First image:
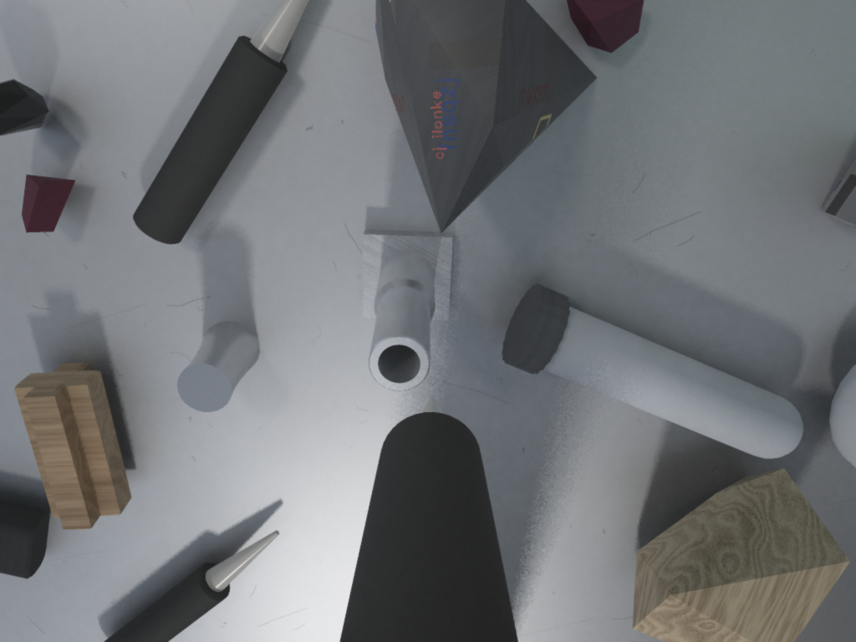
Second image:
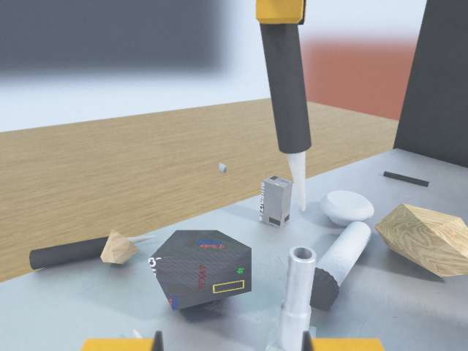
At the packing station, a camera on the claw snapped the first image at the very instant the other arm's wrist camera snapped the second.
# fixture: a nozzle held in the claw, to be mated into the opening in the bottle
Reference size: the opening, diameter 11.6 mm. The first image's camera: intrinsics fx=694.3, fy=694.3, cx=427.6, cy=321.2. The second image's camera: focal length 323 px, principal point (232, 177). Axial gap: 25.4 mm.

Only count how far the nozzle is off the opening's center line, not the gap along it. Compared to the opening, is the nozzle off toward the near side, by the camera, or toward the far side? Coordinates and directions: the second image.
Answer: Toward the far side, 8.5 mm.
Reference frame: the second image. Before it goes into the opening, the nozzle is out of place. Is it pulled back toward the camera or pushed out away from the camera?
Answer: Pushed out
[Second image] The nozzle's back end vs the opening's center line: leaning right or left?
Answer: Left
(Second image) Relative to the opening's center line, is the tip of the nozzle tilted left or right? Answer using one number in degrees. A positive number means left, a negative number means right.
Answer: -13
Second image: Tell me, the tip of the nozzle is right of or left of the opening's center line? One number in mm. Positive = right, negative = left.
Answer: -2.6
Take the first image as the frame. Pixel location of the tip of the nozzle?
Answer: (431, 400)
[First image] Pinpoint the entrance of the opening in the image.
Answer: (399, 364)
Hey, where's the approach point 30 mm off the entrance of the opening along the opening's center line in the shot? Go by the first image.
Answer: (394, 419)
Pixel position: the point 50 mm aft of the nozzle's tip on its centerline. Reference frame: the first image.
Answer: (430, 481)
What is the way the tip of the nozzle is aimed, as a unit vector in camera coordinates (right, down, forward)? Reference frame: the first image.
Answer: [0.01, -0.16, 0.99]
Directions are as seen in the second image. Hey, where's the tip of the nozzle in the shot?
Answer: (303, 210)
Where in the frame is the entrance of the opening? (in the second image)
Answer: (302, 253)
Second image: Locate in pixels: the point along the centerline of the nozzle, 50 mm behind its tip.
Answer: (292, 130)
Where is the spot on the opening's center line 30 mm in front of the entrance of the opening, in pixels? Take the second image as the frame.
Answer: (308, 210)
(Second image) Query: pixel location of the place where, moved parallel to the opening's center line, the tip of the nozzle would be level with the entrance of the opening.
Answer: (299, 244)
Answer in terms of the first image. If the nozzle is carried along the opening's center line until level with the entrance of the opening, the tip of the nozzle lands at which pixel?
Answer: (430, 355)
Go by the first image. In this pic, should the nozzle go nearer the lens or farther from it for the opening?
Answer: Farther
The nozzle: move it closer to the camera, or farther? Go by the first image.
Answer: Farther
